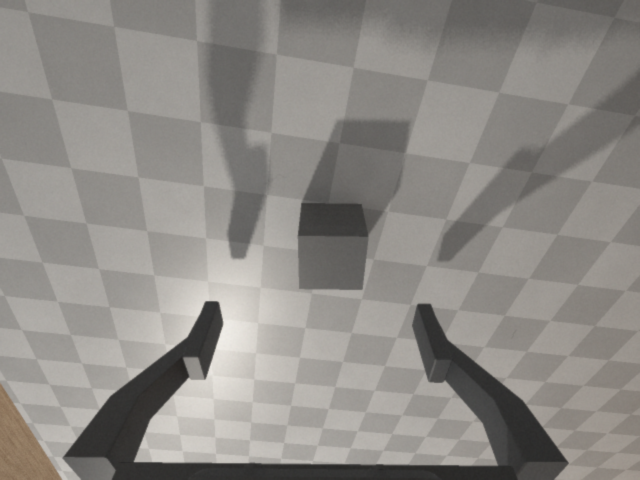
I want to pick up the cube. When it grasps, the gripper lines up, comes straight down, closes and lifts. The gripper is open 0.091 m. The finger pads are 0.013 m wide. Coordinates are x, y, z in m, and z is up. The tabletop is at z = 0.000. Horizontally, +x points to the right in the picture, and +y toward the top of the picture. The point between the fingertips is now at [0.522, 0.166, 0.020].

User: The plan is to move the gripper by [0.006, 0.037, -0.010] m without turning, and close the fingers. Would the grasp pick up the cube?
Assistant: Yes.
